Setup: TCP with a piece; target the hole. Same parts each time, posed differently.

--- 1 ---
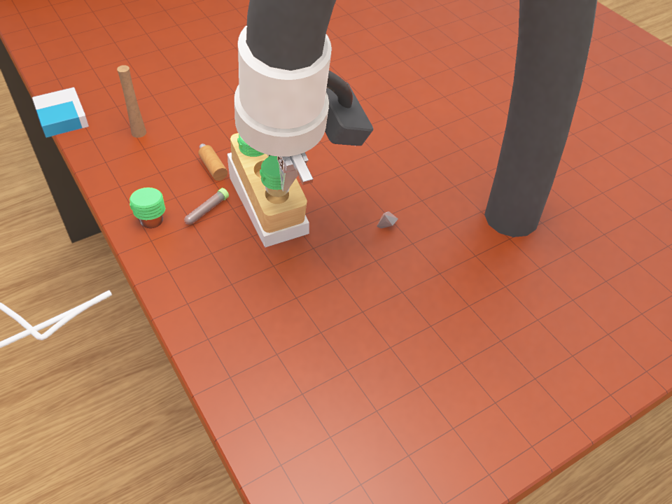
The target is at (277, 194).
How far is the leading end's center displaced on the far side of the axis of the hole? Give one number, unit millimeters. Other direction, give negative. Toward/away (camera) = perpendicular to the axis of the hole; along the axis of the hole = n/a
0

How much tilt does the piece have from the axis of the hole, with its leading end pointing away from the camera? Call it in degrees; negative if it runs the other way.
-0.3

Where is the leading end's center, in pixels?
(277, 187)

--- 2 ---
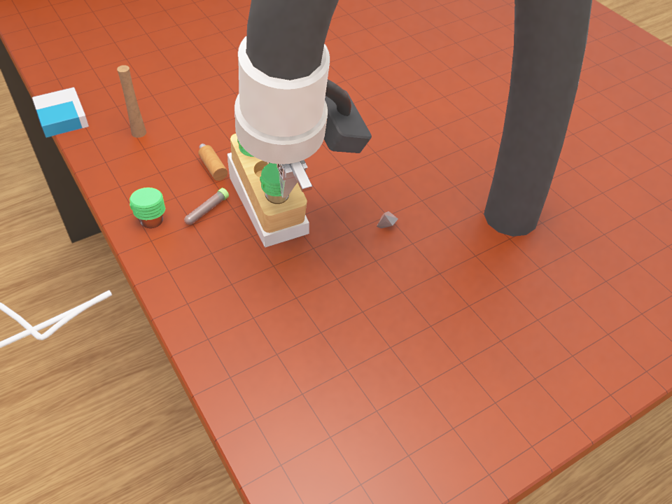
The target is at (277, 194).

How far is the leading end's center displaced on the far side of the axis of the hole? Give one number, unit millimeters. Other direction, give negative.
0

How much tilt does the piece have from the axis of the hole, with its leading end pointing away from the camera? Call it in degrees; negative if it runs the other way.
0.2

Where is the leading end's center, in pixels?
(277, 193)

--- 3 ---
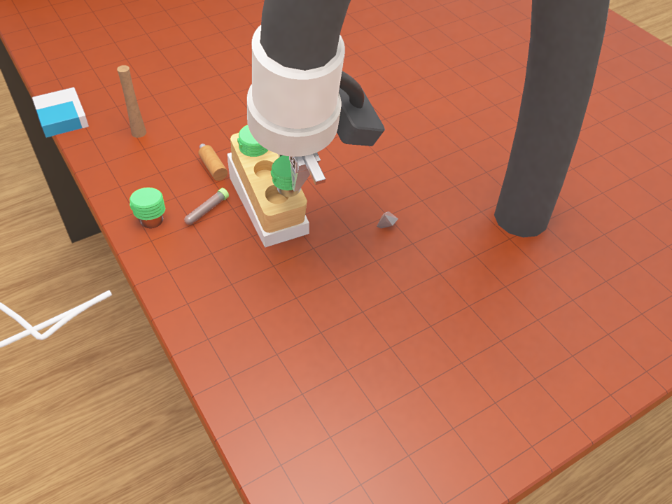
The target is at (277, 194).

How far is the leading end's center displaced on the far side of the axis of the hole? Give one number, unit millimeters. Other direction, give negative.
1

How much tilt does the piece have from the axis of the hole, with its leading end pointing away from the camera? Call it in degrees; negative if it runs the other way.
0.7

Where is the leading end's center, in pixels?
(289, 187)
